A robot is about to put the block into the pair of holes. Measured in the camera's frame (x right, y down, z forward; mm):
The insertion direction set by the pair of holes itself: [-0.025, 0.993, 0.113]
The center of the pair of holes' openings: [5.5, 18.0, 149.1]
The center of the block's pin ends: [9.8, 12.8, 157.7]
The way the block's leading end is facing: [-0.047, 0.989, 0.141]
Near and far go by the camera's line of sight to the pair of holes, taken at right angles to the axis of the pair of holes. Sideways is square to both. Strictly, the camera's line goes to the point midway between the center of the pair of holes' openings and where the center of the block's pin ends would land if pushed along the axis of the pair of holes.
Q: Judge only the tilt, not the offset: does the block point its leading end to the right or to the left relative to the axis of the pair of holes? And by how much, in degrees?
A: left, 1°
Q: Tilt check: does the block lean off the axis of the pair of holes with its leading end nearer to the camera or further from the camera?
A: further
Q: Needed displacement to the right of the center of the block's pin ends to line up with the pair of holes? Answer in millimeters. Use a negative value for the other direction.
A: -3.7
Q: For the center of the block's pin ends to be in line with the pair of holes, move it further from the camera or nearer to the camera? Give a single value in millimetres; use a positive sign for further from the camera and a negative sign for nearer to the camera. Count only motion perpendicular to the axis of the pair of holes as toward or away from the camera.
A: -9.3
